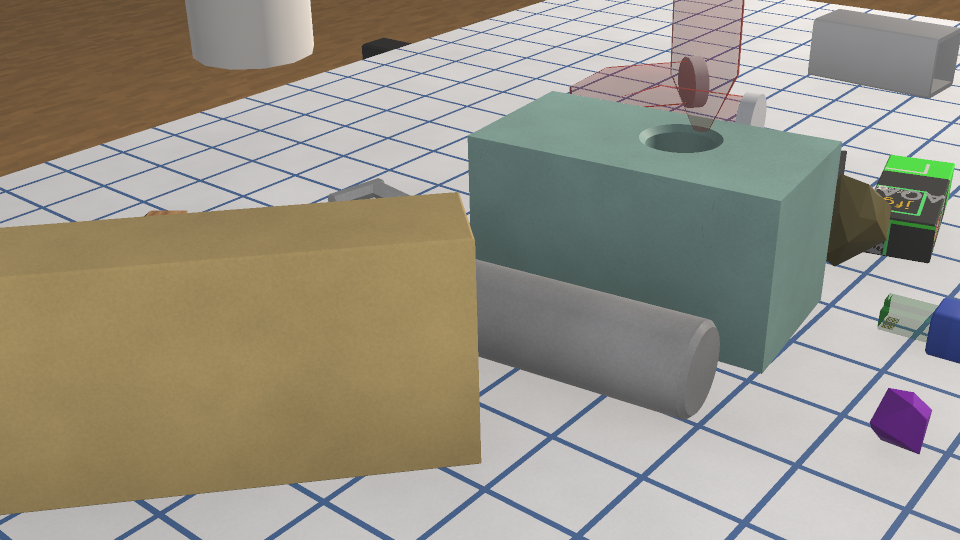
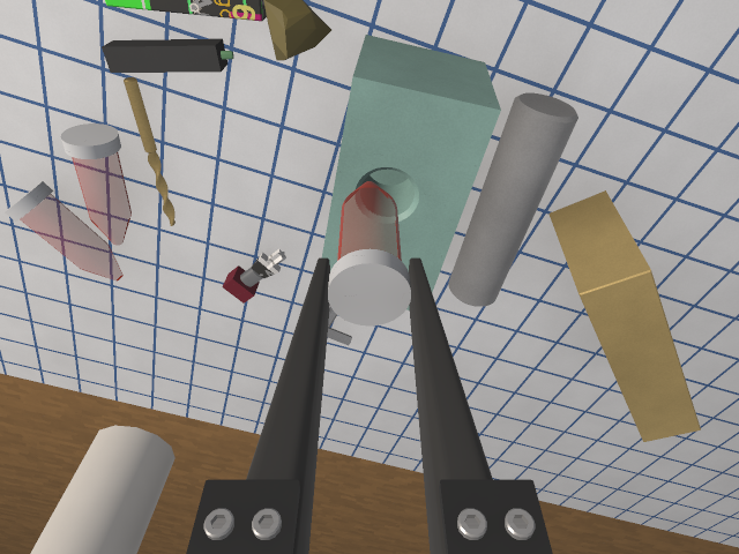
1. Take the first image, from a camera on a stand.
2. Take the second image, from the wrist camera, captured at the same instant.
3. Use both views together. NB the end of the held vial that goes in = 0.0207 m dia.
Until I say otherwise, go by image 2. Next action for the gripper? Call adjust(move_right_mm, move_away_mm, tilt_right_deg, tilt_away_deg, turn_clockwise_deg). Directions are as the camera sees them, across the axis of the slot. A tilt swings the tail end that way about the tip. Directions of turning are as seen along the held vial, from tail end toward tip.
adjust(7.4, 4.1, -4, 0, 0)
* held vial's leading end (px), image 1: (701, 128)
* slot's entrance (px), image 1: (681, 138)
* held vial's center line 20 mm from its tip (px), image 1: (704, 68)
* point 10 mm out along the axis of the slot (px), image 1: (682, 107)
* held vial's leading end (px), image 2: (369, 186)
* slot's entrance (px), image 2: (386, 196)
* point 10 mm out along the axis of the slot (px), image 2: (385, 209)
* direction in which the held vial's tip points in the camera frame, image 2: [0.00, -0.64, 0.77]
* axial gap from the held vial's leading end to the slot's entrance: 0.0013 m
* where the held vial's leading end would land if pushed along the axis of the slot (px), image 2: (369, 185)
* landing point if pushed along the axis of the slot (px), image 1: (700, 132)

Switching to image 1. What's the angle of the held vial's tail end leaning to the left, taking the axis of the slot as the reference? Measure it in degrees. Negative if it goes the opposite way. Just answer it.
1
